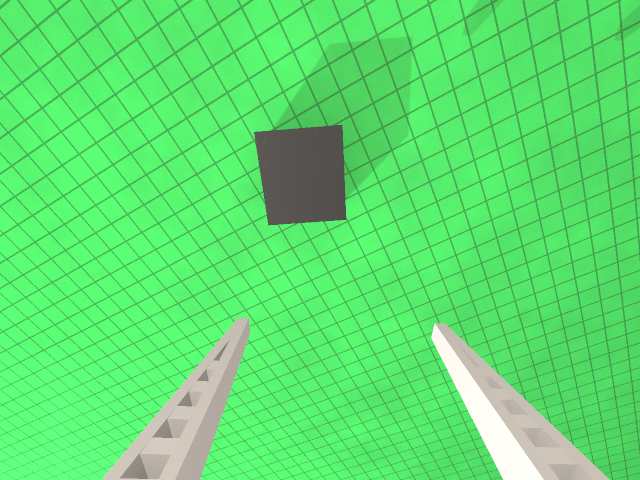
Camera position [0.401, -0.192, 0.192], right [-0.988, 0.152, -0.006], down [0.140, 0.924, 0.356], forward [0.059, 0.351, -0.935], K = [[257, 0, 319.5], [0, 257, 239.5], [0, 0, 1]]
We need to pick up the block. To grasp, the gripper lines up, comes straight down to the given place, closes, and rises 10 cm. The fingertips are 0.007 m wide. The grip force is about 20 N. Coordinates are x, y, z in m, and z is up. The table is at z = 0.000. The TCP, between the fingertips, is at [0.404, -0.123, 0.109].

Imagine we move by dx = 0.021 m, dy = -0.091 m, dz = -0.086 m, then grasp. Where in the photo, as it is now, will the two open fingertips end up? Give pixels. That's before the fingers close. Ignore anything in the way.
[215, 109] and [338, 113]

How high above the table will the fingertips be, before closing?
0.023 m

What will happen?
The fingers miss it, and close on air.

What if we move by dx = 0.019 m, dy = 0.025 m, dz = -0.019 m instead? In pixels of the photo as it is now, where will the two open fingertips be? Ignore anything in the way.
[235, 344] and [379, 348]

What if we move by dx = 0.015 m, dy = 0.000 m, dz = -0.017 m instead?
[227, 305] and [385, 309]
